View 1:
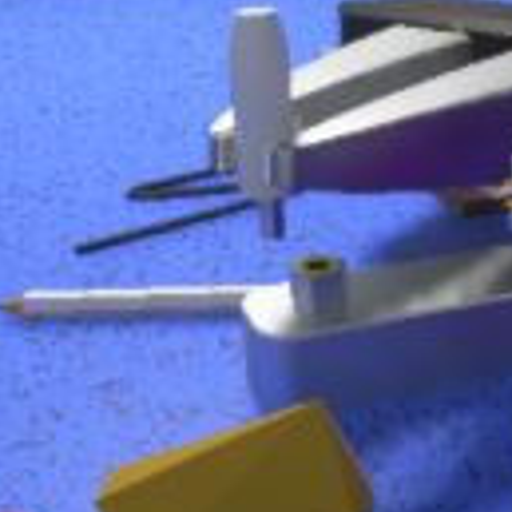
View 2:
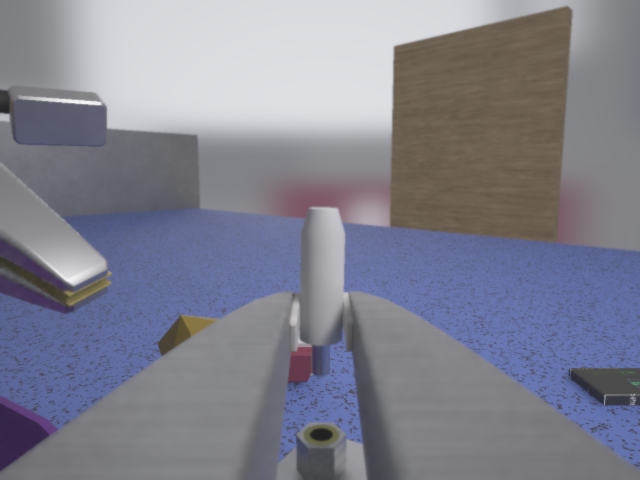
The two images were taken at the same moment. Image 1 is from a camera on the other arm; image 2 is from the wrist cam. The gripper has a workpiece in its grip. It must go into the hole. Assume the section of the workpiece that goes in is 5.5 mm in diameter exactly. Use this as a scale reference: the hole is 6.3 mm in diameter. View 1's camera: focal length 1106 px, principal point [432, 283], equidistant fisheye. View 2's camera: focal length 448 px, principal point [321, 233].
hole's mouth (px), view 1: [317, 264]
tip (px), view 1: [274, 238]
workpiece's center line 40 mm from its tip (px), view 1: [258, 52]
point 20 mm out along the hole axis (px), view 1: [313, 179]
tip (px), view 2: [320, 374]
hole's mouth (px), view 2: [321, 434]
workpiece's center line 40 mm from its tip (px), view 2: [322, 238]
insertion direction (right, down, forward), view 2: [0.00, 0.99, 0.13]
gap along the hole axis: 10.8 mm
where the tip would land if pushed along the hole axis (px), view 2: [320, 408]
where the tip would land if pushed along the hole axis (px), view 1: [277, 285]

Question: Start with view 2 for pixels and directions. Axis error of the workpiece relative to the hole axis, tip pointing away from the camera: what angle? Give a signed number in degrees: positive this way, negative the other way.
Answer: -0.9

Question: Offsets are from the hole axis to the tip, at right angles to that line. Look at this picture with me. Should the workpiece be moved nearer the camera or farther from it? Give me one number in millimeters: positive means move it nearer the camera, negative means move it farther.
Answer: +13.2 mm

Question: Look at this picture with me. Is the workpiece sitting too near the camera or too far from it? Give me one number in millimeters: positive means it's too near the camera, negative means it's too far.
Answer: -13.2 mm
